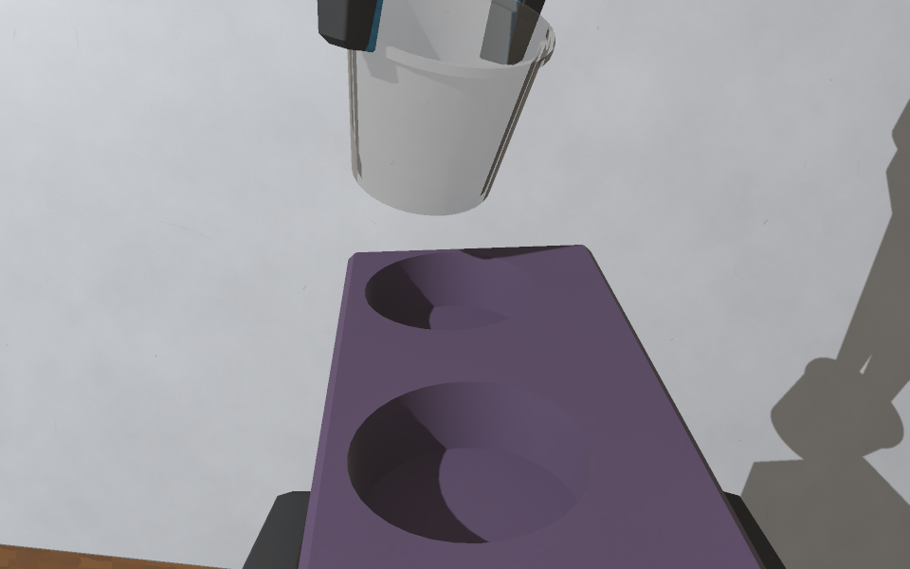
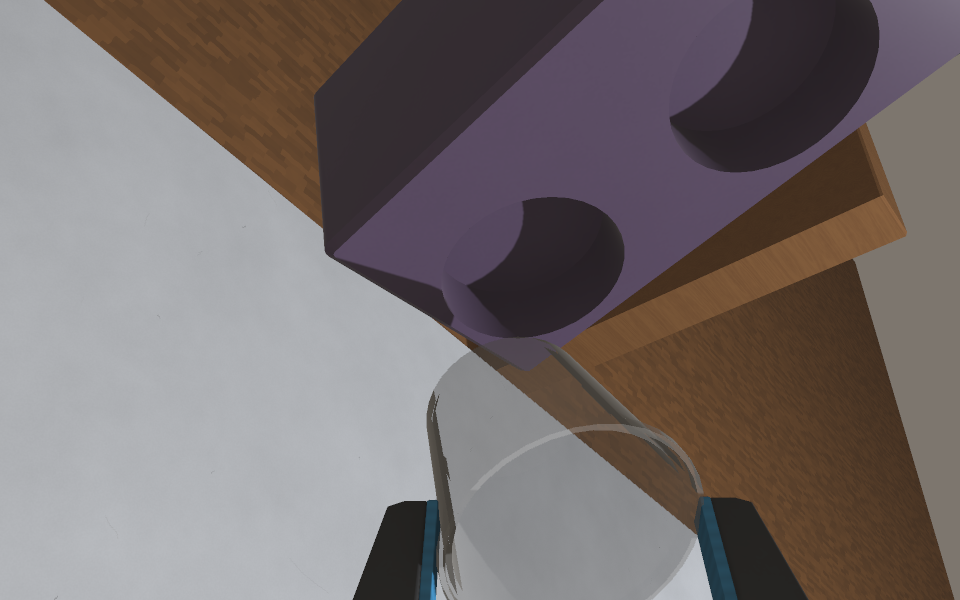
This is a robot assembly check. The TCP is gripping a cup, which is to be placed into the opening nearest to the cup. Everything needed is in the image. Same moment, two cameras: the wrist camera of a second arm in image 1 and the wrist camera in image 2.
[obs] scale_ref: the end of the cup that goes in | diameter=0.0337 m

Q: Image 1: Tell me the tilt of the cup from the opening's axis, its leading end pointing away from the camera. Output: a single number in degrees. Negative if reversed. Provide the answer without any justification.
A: 15

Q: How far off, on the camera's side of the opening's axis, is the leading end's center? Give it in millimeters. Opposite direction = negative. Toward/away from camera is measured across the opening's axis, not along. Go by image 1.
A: -18.3

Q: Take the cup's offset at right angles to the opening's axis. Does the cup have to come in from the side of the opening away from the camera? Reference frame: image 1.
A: Yes

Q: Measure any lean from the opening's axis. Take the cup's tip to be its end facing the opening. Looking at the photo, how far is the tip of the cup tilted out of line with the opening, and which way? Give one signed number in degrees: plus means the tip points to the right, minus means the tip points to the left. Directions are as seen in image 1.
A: -10°

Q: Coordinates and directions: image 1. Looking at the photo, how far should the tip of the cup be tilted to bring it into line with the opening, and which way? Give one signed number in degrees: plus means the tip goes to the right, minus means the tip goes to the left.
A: 10°
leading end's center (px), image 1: (422, 172)
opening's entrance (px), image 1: (449, 287)
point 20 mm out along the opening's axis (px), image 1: (448, 206)
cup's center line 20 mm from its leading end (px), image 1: (435, 97)
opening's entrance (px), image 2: (534, 273)
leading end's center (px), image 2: (507, 410)
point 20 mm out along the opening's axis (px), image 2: (558, 342)
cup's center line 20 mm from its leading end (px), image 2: (539, 470)
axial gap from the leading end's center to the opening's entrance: 21.7 mm
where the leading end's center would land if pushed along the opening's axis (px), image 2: (487, 333)
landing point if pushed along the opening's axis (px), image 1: (424, 255)
